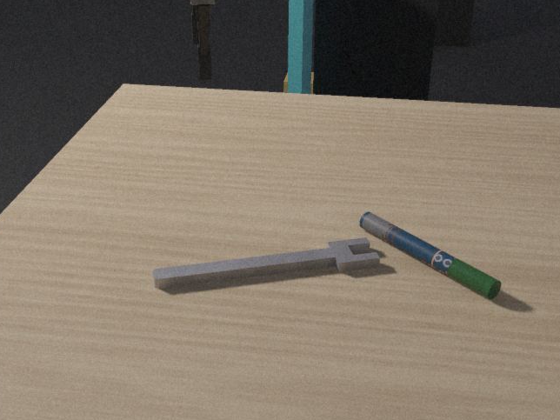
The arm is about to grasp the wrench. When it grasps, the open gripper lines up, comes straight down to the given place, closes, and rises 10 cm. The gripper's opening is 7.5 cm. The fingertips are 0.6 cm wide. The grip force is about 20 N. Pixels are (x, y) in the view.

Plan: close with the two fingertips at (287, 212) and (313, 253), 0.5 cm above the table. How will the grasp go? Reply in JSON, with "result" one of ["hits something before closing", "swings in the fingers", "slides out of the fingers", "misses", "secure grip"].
{"result": "hits something before closing"}
